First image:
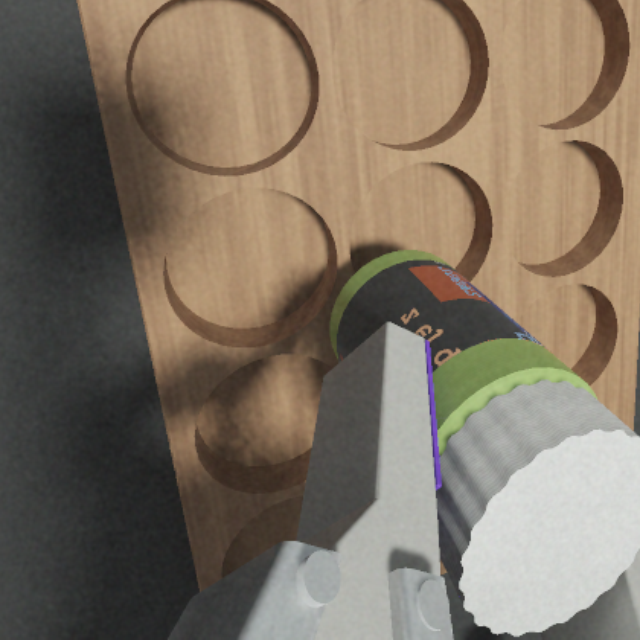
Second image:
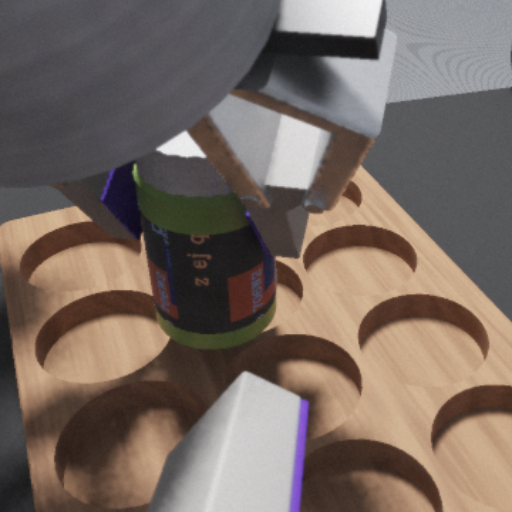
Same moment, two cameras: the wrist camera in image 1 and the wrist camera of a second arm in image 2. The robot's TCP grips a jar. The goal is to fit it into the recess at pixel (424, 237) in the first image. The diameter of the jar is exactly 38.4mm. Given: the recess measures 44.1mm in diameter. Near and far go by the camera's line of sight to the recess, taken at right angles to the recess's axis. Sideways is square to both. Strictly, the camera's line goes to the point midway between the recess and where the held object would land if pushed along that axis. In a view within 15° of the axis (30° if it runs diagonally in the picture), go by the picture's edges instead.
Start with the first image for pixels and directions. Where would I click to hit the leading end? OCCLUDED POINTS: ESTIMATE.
(397, 314)
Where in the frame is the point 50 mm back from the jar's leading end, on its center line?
(498, 445)
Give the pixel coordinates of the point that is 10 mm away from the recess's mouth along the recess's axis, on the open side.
(438, 249)
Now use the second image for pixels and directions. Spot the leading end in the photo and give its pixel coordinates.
(217, 310)
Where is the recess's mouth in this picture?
(241, 292)
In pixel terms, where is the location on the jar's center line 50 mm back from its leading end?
(206, 182)
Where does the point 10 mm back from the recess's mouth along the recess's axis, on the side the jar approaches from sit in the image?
(239, 271)
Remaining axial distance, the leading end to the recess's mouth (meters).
0.0098 m
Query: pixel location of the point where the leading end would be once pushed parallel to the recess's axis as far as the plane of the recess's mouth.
(220, 332)
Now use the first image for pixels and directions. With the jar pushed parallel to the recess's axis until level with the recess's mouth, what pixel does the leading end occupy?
(385, 298)
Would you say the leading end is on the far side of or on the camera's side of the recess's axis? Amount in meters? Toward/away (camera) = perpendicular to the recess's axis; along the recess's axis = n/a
far side, 0.0055 m
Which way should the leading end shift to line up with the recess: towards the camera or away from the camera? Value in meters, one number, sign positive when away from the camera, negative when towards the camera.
-0.0055
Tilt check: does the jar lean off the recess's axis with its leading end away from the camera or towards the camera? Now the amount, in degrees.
towards, 2.7 degrees
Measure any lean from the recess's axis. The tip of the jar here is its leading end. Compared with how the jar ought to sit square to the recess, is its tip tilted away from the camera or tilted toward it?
Toward it
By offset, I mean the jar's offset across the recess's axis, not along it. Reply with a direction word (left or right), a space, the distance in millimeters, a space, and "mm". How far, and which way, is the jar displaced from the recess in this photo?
left 19.8 mm
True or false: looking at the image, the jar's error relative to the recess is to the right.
False
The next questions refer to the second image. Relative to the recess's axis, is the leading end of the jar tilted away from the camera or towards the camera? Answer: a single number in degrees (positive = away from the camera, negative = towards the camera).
1.6
